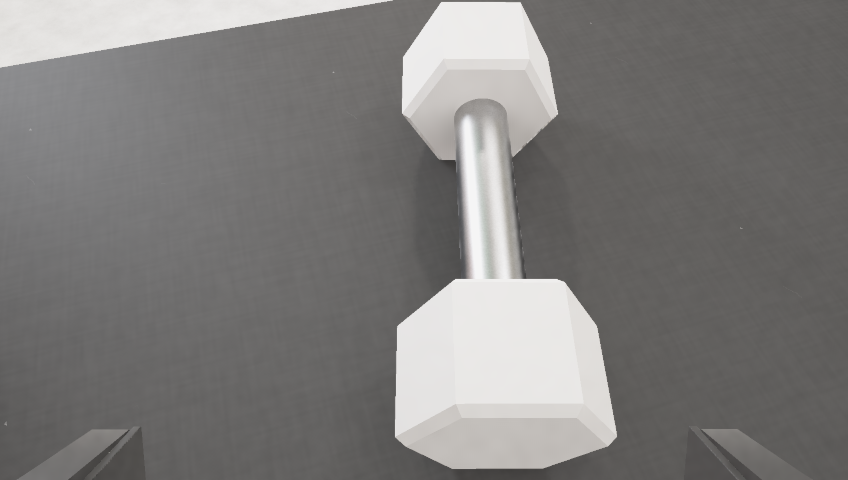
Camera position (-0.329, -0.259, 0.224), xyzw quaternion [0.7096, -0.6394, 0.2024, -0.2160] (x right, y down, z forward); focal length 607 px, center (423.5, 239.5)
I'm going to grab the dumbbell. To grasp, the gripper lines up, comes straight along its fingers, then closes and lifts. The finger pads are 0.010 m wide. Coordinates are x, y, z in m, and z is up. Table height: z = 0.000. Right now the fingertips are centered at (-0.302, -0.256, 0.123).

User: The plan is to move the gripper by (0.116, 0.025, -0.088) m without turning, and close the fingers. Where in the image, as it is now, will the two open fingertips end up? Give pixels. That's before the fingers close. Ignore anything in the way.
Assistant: (271, 207) and (495, 208)

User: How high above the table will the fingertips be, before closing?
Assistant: 0.035 m

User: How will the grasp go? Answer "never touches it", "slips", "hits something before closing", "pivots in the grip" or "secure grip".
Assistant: hits something before closing
